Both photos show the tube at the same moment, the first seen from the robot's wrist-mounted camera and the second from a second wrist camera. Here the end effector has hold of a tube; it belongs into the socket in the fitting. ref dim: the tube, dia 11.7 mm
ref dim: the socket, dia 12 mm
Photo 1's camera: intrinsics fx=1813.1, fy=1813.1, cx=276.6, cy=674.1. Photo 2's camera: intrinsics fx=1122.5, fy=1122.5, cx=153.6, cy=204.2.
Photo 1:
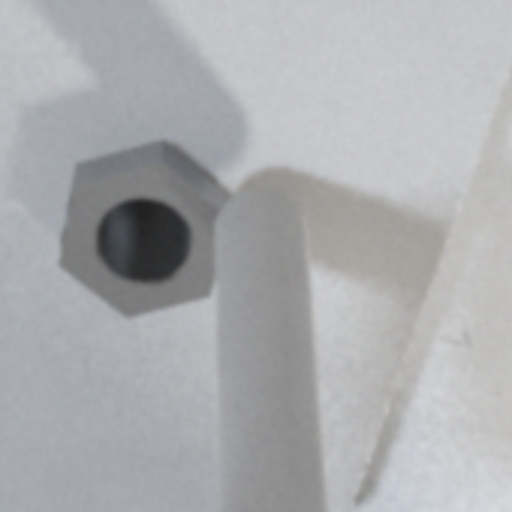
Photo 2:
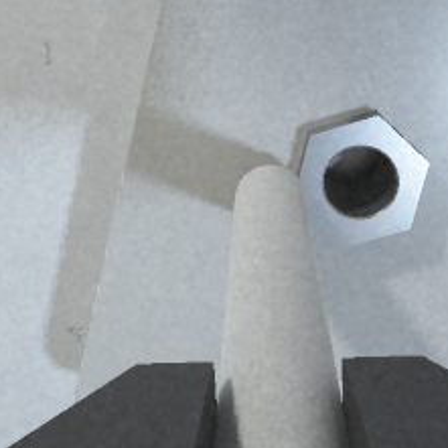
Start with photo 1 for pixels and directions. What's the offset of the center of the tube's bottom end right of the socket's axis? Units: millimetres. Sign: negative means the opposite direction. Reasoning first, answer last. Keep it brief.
Tip at (261, 230), socket at (143, 242)
Gap along the axis ≈ 1.3 mm
Pushed straight in, it lands at (261, 224)
Its miss has a component of 117.1 px right
Scale that way ≈ 7.92 px/mm
Offset = 117.1 / 7.92 = 14.8 mm
Answer: 14.8

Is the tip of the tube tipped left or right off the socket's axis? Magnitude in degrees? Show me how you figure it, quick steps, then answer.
Tip at (261, 230)
50 mm back along its center line: (271, 473)
If it were straight, that would be at (271, 473)
The difference has a component of 0.0 px right
At about 9.47 px/mm, that's 0.0 / 9.47 = 0.0 mm
Its rear end leans asin(0.0 / 50) = 0° that way
Answer: 0°

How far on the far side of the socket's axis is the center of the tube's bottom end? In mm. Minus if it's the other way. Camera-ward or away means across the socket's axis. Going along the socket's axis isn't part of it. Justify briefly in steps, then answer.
Photo 1: tip at (261, 230), socket at (143, 242)
Photo 2: tip at (270, 199), socket at (360, 182)
Let g be the gap along the axis, d the offset away from photo 1's camera, and s the offset to the right in photo 1
s ≈ 14.8 mm
In photo 1 it looks -2.5 mm out along the axis: 0.51 g + 0.86 d - 0.05 s = -2.5
In photo 2 it looks -2.9 mm out along the axis: 0.24 g - 0.89 d - 0.38 s = -2.9
Solving: g = 1.2 mm, d = -2.7 mm
Answer: -2.7
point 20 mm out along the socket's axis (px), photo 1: (139, 330)
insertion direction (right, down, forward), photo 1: [-0.03, -0.69, 0.72]
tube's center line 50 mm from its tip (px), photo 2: (274, 294)
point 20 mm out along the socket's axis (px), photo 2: (372, 212)
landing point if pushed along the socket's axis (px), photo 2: (270, 197)
